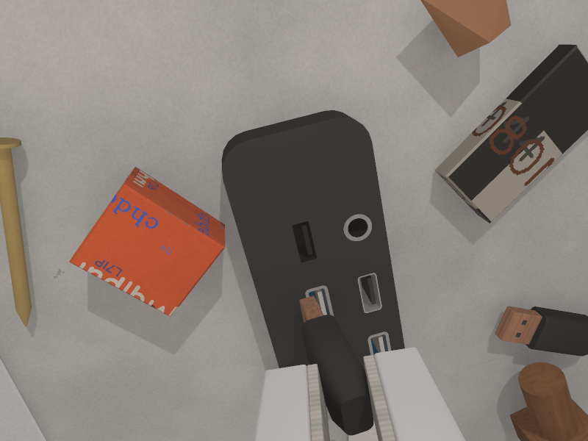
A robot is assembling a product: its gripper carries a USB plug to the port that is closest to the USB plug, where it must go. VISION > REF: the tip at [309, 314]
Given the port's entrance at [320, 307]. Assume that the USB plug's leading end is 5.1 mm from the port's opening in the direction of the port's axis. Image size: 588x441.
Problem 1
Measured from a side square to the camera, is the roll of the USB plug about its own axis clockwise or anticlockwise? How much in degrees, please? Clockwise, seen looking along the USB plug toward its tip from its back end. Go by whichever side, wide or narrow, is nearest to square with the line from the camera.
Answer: 11 degrees clockwise

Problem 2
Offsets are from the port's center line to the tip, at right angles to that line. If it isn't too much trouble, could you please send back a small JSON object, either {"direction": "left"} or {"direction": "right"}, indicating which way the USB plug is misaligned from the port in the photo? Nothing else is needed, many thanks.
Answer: {"direction": "left"}

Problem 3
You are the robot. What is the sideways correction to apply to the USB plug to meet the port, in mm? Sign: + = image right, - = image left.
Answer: +3.7 mm

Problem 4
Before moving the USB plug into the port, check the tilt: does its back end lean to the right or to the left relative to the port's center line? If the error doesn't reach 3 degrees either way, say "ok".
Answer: right

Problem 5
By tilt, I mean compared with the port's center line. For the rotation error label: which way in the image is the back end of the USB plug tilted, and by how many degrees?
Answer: Right, 4°

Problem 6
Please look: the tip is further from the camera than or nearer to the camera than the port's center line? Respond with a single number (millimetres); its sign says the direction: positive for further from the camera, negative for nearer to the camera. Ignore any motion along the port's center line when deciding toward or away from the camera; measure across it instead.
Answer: -2.4

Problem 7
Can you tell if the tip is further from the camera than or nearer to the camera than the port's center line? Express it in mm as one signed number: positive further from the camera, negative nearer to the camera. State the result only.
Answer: -2.4

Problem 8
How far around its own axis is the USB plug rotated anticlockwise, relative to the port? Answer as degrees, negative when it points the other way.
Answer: -2

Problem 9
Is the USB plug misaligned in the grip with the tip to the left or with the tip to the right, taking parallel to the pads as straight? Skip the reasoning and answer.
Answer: left
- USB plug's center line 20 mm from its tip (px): [329, 356]
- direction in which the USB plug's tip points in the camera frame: [-0.22, -0.35, 0.91]
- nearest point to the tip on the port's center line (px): [323, 316]
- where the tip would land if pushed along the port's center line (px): [306, 305]
